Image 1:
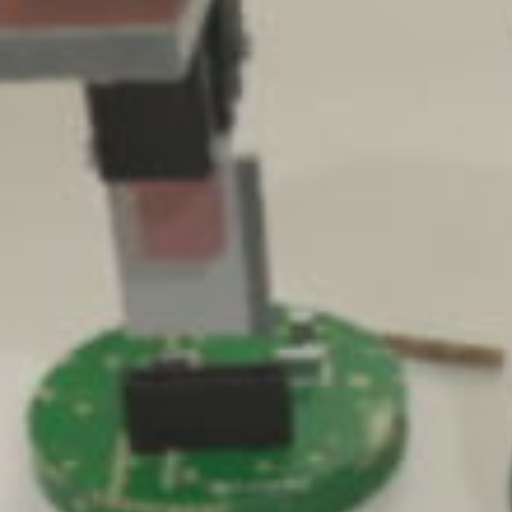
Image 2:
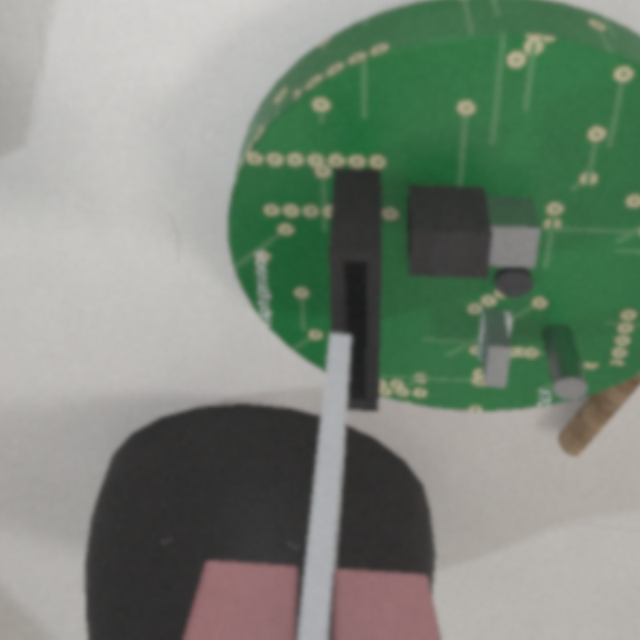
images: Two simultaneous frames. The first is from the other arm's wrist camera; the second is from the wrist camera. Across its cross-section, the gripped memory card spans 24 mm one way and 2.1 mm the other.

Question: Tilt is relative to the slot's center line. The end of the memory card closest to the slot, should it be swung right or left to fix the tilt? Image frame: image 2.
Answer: It should be swung left.

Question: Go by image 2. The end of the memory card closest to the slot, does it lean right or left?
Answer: It leans right.

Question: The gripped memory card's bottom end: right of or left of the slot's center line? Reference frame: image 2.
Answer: left

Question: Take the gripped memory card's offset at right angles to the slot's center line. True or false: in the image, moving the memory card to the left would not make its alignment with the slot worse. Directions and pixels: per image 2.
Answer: False

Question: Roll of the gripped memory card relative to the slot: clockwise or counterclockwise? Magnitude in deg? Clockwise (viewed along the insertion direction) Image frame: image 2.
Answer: clockwise, 2.4°

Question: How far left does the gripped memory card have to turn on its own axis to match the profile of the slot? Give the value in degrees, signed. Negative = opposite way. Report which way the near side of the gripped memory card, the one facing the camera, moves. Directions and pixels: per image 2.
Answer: 2.4
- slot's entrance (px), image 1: [205, 373]
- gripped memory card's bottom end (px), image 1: [200, 332]
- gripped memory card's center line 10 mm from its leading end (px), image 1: [194, 279]
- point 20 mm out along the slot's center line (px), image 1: [194, 266]
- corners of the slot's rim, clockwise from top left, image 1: [132, 372], [279, 365], [278, 374], [130, 380]
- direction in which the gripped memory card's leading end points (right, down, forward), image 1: [0.03, 0.87, 0.49]
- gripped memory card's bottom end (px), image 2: [337, 406]
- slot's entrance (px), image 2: [355, 337]
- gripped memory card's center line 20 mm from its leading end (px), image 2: [318, 621]
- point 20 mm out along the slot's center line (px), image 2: [351, 515]
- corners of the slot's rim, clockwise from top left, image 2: [343, 262], [367, 263], [365, 403], [345, 402]
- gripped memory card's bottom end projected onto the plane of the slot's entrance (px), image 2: [340, 337]
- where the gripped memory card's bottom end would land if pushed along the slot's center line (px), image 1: [204, 379]
